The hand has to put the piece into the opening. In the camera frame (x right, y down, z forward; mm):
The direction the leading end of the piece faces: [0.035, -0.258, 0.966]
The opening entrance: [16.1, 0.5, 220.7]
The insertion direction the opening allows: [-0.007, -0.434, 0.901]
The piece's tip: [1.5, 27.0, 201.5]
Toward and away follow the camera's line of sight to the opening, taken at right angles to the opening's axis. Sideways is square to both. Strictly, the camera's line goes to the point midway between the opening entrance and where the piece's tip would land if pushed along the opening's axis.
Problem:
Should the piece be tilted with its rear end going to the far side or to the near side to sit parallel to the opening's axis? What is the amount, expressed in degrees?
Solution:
11° to the far side
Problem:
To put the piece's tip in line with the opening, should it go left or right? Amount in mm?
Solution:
16.2 mm right
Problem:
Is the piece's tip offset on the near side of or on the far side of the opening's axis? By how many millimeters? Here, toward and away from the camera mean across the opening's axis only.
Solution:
14.1 mm to the far side
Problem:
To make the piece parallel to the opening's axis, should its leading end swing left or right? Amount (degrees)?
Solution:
1° left
